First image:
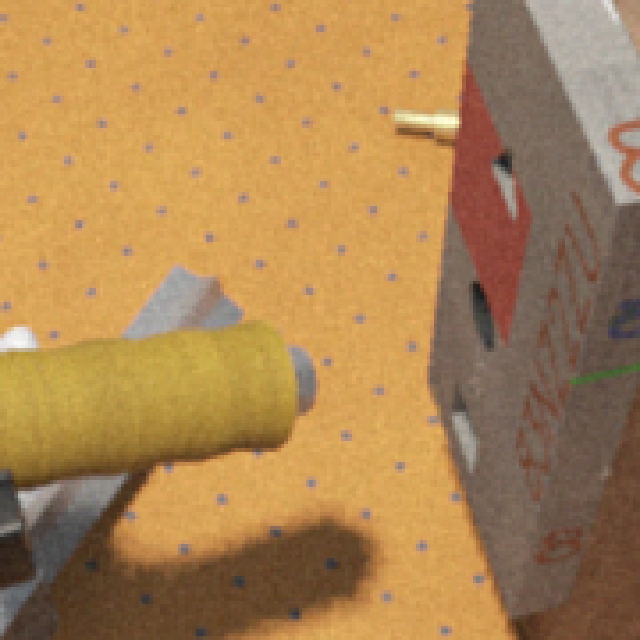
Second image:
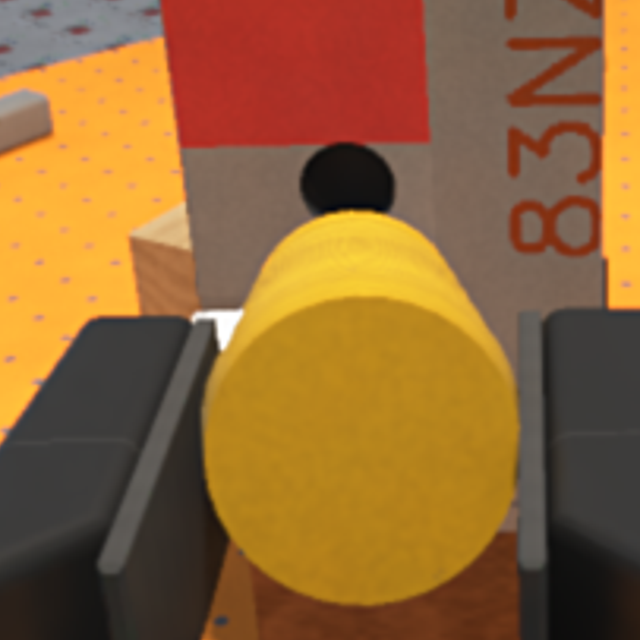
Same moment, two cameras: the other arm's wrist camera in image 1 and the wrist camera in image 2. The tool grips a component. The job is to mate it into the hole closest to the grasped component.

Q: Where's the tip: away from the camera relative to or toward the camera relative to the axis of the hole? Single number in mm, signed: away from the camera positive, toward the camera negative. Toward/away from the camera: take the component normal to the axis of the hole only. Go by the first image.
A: -2
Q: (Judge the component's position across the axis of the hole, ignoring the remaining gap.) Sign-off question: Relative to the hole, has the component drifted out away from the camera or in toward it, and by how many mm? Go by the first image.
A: In toward the camera, 2 mm
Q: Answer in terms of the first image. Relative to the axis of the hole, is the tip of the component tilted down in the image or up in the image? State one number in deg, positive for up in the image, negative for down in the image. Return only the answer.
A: -4
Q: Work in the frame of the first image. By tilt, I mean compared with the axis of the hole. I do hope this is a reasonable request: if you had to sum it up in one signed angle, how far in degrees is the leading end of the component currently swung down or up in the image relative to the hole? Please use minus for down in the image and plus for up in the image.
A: -4°
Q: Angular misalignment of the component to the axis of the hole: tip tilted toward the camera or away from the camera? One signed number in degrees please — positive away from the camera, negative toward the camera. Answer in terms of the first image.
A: +21
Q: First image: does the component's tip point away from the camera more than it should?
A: yes
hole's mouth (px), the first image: (482, 316)
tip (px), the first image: (300, 379)
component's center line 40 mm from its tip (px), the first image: (38, 417)
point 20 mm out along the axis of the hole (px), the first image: (351, 345)
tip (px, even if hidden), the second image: (355, 307)
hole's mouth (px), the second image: (347, 187)
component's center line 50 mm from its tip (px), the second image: (361, 410)
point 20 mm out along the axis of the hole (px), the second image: (327, 266)
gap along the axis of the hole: 29 mm
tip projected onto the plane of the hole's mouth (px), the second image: (380, 188)
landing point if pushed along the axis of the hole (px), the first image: (490, 336)
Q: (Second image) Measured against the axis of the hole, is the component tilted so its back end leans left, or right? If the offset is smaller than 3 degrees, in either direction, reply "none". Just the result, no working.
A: none
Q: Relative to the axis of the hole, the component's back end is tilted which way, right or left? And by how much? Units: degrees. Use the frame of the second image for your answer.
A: right, 1 degree
